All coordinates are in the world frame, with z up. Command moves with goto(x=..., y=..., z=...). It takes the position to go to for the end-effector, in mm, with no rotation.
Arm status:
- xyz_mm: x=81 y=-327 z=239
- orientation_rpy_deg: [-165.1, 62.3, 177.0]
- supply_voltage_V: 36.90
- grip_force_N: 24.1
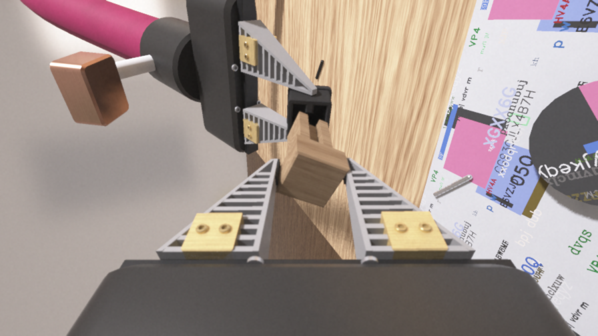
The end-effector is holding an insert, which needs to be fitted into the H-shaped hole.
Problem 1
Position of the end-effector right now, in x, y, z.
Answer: x=81 y=-327 z=239
